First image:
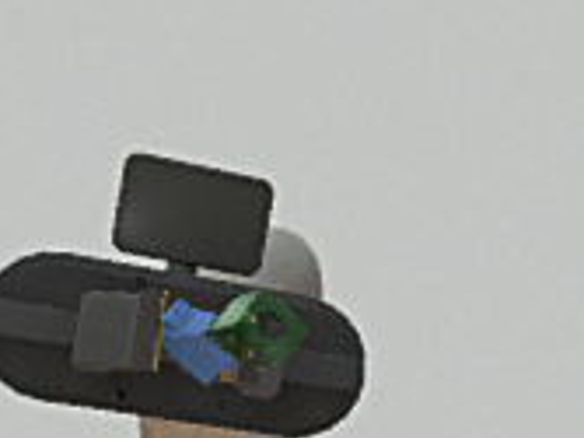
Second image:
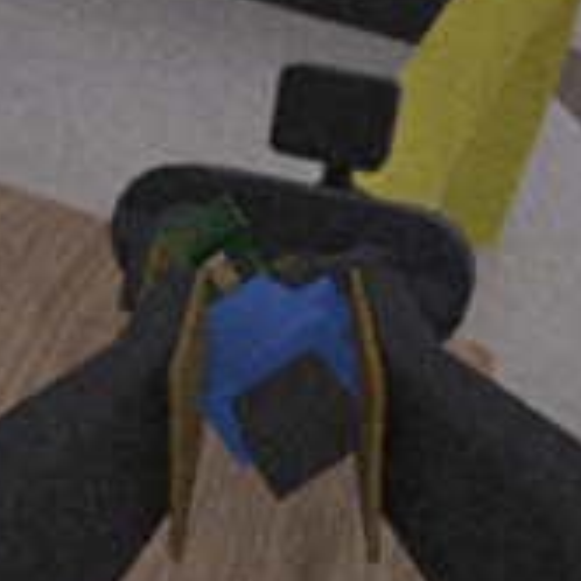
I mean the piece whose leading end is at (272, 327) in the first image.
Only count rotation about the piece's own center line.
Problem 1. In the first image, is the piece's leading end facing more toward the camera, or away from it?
toward
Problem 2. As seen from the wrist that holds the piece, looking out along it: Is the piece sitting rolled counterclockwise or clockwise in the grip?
counterclockwise
